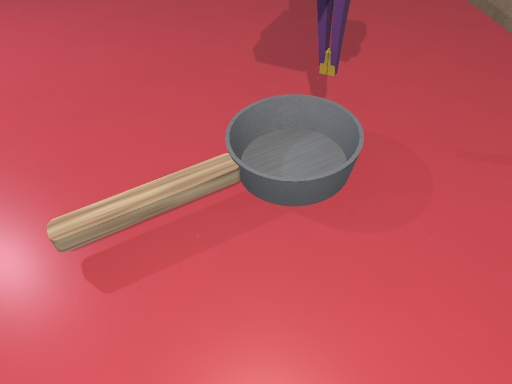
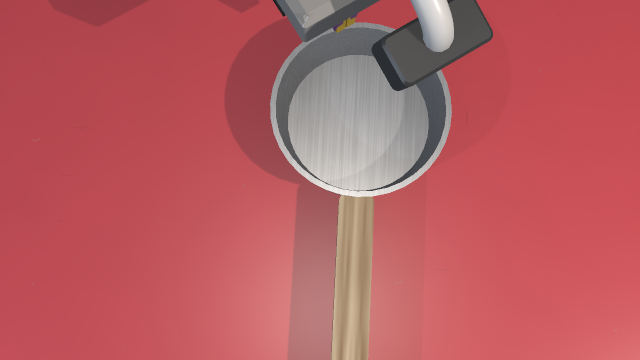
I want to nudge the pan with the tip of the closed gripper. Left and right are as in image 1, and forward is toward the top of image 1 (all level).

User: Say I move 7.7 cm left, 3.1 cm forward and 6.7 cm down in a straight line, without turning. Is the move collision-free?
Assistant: No.
